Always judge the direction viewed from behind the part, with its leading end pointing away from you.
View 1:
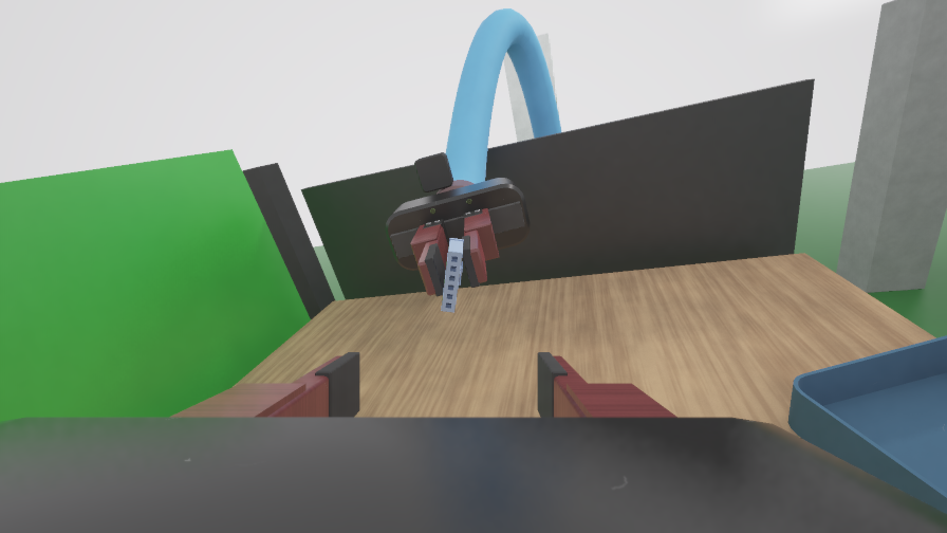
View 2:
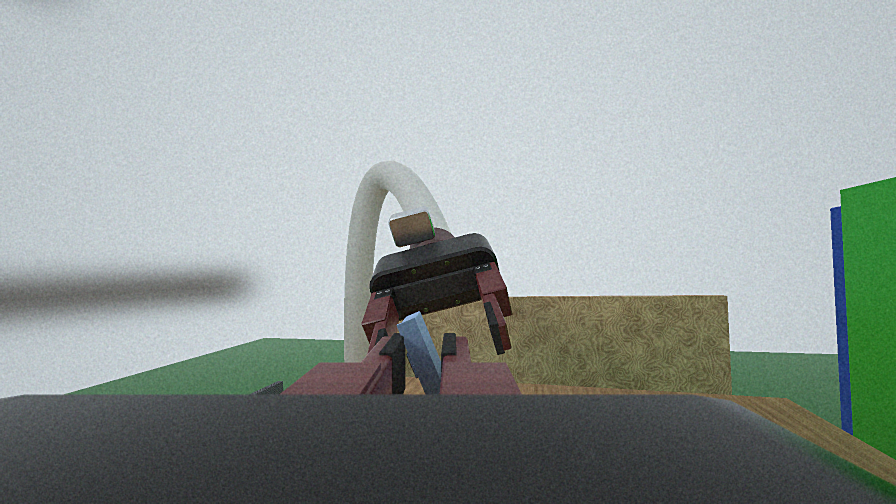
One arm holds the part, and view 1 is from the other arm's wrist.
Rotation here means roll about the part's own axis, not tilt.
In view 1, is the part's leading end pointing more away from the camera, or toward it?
toward

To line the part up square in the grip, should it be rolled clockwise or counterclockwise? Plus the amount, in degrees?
22.7° clockwise

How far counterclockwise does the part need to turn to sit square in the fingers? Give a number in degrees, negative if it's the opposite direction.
-22.7
